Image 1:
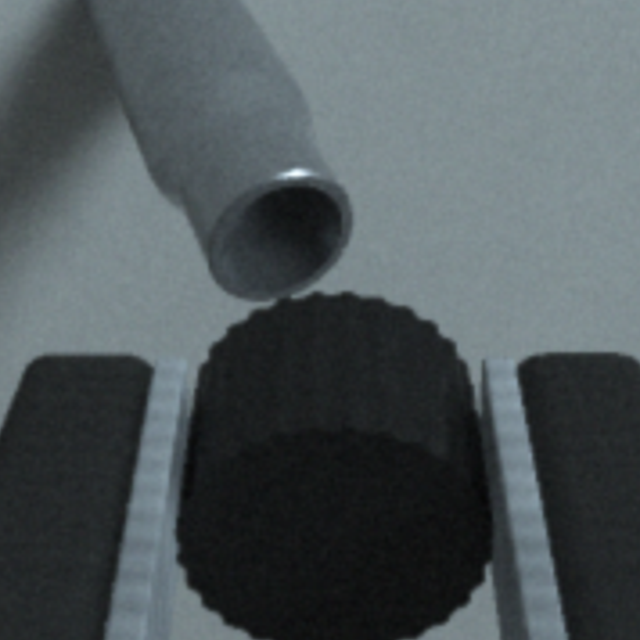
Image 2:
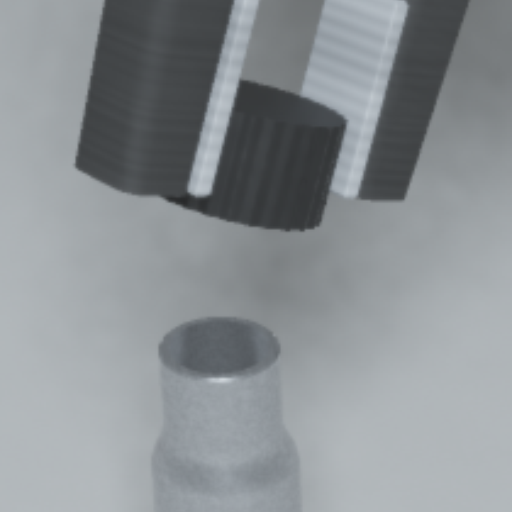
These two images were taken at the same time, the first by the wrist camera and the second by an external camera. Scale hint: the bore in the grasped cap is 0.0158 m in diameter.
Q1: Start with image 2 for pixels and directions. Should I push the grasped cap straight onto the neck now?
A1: No. Swing the grasped cap's rear end 17° left and 14° toward the camera, pivoting on its leading end. Shift the grasped cap 1.9 mm left and 1.5 mm toward the camera. Then push it straight on.
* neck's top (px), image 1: (283, 239)
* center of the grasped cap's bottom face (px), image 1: (334, 402)
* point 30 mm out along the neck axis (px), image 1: (435, 529)
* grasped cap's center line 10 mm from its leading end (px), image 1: (334, 524)
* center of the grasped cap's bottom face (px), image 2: (227, 198)
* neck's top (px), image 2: (218, 346)
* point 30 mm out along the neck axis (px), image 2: (205, 107)
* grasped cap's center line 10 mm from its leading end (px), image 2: (250, 112)
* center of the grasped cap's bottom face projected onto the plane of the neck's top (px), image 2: (235, 339)
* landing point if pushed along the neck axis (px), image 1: (257, 245)
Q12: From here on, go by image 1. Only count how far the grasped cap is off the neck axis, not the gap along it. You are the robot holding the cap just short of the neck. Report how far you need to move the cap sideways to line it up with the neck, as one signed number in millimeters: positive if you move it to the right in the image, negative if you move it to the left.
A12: +2.2 mm
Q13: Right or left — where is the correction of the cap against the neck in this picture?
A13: Right
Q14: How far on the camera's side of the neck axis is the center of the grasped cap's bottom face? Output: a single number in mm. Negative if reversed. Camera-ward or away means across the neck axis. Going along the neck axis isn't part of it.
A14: 0.9
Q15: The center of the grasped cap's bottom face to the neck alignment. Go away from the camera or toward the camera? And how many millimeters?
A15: away, 0.9 mm
